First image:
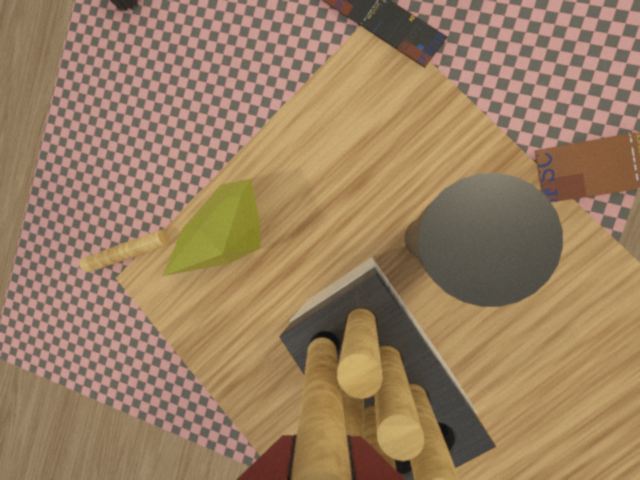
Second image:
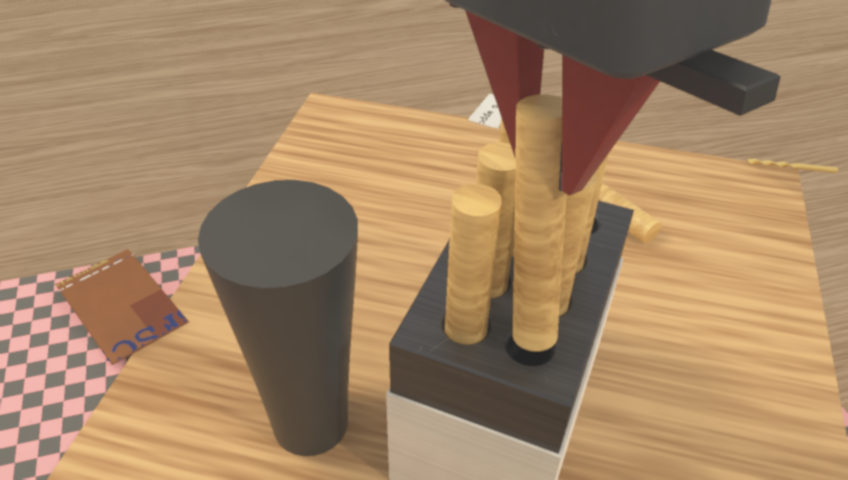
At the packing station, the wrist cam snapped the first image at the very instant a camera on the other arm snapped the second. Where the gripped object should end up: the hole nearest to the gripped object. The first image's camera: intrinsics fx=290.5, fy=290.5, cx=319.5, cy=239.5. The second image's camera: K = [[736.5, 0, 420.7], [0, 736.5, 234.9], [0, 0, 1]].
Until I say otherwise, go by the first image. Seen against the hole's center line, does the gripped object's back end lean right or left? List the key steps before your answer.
Tip at (322, 352)
50 mm back along its center line: (321, 413)
If it were straight, that would be at (300, 411)
The difference has a component of 20.5 px right
At about 3.07 px/mm, that's 20.5 / 3.07 = 6.7 mm
Its back end leans asin(6.7 / 50) = 8° that way, so its tip points left
So: Right
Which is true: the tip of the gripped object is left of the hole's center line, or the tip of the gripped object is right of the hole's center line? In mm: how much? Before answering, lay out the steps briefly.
Tip at (322, 352), hole at (325, 346)
Gap along the axis ≈ 6.0 mm
Pushed straight in, it lands at (323, 347)
Its miss has a component of 1.1 px left
Scale that way ≈ 1.93 px/mm
Offset = 1.1 / 1.93 = 0.6 mm
So: Left, 0.6 mm
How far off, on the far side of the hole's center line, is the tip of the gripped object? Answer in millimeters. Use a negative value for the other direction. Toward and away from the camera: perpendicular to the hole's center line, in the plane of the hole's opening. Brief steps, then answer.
The first image: tip at (322, 352), hole at (325, 346)
The second image: tip at (535, 335), hole at (529, 345)
Let g be the gap along the axis, d the offset away from the first image's camera, and s the offset to the right in the first image
s ≈ -0.6 mm
In the first image it looks 3.1 mm out along the axis: 0.38 g + 0.93 d = 3.1
In the second image it looks 3.7 mm out along the axis: 0.63 g + 0.36 d + 0.69 s = 3.7
Solving: g = 6.0 mm, d = 0.9 mm
So: 0.9
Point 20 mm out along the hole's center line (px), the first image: (319, 363)
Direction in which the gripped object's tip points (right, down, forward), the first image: [0.01, -0.02, 1.00]
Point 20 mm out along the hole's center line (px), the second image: (536, 306)
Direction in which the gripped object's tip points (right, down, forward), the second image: [0.06, 0.80, 0.59]
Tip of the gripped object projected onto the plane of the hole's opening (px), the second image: (532, 346)
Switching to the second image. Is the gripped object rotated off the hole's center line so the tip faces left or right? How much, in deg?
Right, 6°
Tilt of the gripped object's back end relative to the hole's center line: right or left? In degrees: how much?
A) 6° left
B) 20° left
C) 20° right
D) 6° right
A
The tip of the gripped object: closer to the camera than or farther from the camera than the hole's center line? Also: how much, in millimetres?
Closer, 0.1 mm
